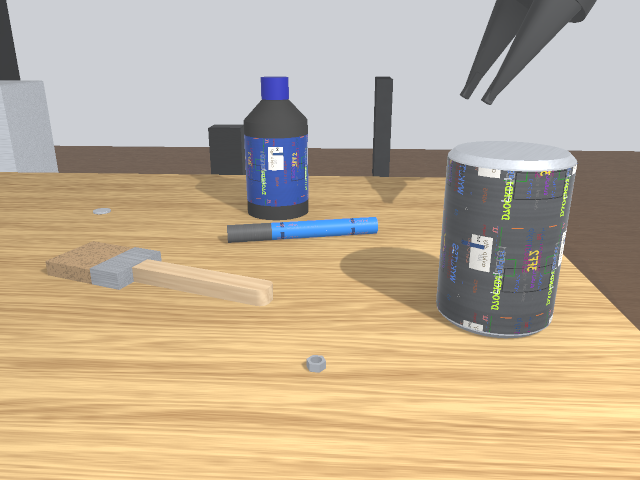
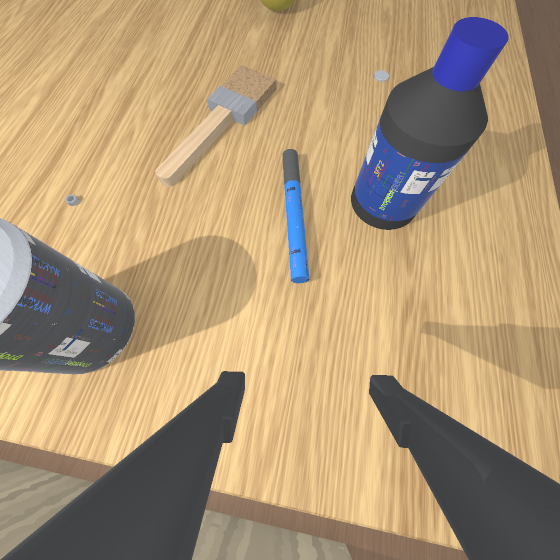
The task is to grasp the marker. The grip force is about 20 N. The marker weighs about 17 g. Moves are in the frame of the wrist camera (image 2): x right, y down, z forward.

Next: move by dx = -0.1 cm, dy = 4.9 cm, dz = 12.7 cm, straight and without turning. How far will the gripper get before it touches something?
About 12.3 cm

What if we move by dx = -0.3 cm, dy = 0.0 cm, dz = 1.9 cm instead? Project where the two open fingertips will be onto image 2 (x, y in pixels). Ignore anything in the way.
(242, 364) and (345, 367)

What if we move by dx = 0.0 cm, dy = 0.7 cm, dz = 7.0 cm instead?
(260, 350) and (331, 352)

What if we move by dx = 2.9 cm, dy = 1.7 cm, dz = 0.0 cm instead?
(329, 429) and (453, 432)

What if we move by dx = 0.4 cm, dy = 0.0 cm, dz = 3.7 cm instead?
(263, 352) and (351, 354)
